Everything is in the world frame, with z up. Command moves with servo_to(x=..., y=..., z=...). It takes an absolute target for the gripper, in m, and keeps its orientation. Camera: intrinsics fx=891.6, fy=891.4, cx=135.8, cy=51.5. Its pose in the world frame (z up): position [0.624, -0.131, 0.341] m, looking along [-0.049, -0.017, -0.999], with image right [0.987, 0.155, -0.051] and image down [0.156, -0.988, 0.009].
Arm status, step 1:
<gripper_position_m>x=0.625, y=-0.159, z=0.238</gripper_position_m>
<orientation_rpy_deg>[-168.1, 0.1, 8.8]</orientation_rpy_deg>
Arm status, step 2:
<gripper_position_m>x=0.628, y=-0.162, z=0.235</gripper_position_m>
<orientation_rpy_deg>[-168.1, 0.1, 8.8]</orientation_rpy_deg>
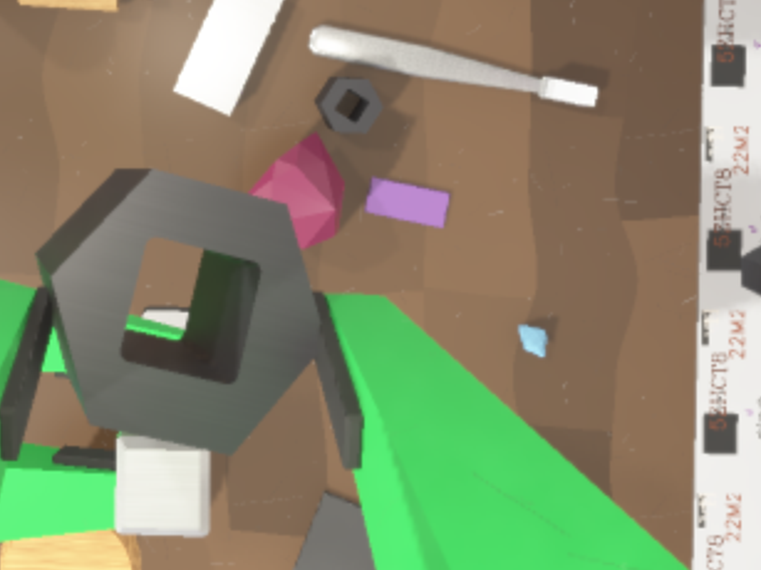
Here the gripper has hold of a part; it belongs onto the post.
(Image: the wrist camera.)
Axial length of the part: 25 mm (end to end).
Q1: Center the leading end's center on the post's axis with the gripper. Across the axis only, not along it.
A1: servo_to(x=0.634, y=-0.189, z=0.239)
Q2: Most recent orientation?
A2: [-168.1, 0.1, 8.8]
